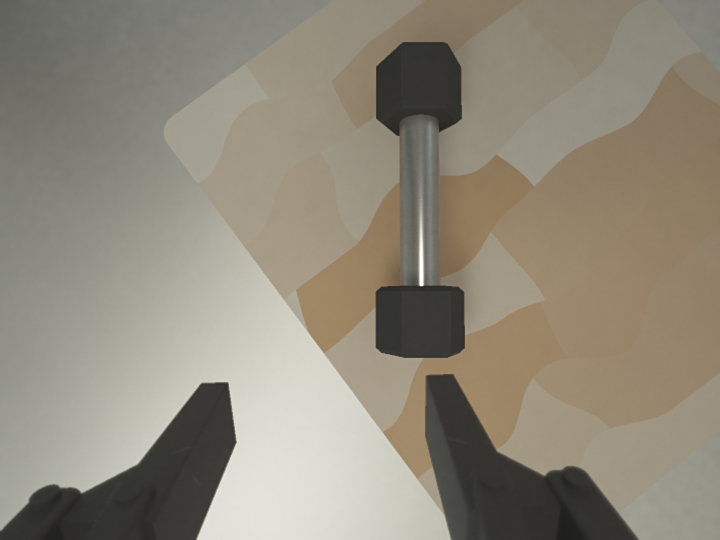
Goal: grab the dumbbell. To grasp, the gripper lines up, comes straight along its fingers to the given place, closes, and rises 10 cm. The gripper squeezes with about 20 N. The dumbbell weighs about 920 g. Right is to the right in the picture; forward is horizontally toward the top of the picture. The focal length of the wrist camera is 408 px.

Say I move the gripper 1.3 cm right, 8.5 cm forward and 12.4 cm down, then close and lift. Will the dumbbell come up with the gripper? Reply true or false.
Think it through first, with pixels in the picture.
Open fingertips: [321, 212] and [412, 209]
Their height above the table: 2.3 cm
Way in: a finger hits the dumbbell at [422, 230].
Answer: false

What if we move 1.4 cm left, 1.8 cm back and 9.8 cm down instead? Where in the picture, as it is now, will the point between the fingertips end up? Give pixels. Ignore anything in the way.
[316, 393]

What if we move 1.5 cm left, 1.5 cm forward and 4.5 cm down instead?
[301, 341]

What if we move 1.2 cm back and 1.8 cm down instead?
[333, 431]

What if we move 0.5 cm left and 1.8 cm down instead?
[318, 395]
